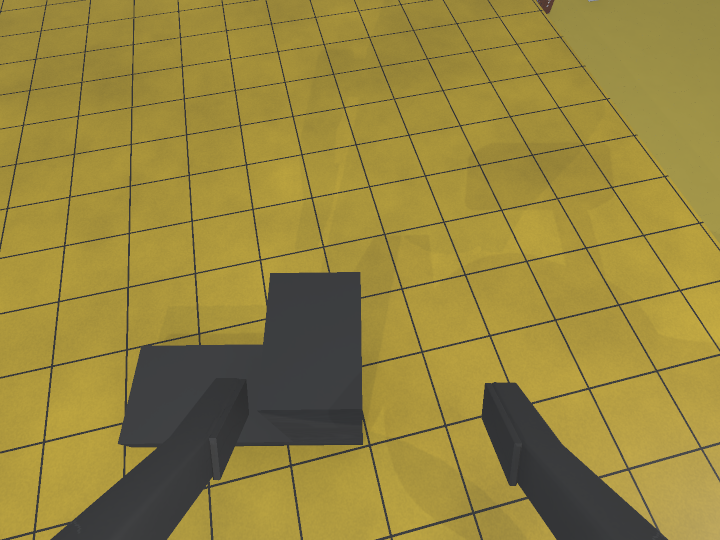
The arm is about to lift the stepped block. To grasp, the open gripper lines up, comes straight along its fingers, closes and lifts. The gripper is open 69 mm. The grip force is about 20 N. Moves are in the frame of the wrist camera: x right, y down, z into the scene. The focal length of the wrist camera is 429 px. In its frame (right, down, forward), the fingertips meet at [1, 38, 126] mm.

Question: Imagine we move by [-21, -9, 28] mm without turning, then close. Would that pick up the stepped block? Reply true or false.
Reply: true

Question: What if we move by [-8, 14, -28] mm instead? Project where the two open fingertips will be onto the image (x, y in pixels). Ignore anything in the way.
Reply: [181, 494] and [483, 499]

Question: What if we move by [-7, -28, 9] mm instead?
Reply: [234, 299] and [453, 302]

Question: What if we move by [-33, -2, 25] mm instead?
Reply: [172, 371] and [368, 374]

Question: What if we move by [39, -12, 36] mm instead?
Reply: [374, 336] and [557, 339]

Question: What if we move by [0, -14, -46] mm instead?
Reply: [183, 393] and [554, 399]

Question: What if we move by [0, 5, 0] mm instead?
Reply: [248, 413] and [482, 417]

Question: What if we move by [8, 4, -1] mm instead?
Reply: [275, 411] and [511, 415]
